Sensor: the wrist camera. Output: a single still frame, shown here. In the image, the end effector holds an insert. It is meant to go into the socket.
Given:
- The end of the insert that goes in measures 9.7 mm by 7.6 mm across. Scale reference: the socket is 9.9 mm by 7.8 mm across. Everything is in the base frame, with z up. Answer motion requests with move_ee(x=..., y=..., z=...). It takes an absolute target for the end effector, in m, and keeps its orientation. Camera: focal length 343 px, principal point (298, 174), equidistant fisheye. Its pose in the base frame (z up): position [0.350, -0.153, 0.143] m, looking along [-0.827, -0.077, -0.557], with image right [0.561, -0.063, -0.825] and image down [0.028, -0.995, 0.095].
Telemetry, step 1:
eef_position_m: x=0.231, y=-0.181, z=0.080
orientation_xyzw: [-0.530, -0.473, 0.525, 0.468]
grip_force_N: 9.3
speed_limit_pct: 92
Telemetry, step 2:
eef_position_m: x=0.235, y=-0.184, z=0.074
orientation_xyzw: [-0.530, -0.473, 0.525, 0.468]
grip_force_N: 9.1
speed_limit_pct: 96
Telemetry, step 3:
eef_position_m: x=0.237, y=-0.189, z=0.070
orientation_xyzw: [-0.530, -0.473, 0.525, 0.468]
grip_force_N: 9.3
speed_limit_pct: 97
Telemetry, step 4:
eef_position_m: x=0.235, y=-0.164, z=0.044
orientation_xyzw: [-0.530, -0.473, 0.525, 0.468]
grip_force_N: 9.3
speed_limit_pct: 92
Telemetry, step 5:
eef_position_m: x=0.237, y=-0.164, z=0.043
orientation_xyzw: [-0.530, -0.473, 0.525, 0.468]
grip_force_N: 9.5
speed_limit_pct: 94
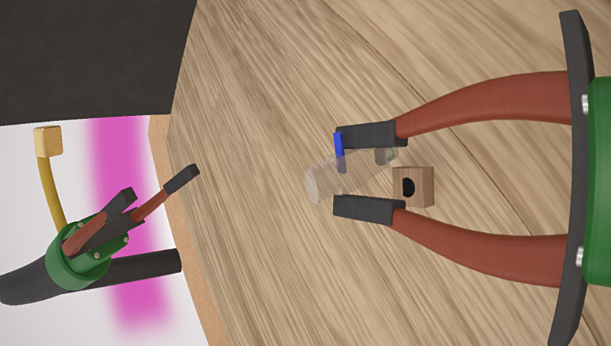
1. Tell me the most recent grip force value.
9.5 N
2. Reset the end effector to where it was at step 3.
move_ee(x=0.237, y=-0.189, z=0.070)
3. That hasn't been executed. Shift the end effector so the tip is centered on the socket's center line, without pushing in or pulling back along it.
move_ee(x=0.245, y=-0.182, z=0.043)
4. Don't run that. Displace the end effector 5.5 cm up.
move_ee(x=0.237, y=-0.164, z=0.098)
